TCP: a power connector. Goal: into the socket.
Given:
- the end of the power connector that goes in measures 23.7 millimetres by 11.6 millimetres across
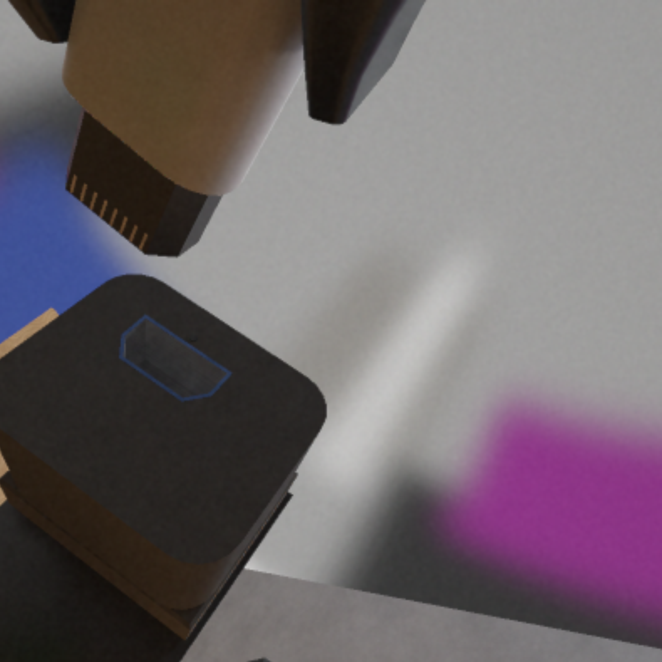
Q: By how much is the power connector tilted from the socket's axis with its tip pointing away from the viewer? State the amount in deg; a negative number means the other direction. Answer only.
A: -1
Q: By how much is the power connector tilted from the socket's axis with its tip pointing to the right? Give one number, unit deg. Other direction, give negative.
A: -16
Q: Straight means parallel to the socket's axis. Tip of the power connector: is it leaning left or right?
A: Left.
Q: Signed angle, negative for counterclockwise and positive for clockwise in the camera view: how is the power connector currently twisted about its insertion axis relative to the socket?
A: -4°
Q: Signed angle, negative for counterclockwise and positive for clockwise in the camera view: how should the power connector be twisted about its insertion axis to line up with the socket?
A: 4°
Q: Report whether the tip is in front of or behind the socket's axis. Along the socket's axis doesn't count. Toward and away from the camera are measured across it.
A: Behind
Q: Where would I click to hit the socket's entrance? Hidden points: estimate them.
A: [169, 360]
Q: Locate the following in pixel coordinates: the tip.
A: [126, 211]
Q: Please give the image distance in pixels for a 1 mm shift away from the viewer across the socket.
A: 3.6
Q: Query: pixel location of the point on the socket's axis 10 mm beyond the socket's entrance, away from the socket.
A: [172, 333]
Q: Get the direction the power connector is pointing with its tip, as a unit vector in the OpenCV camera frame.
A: [-0.48, 0.52, 0.71]
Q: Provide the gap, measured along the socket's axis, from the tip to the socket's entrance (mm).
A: 36 mm
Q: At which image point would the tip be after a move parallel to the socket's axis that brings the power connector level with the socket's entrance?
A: [129, 339]
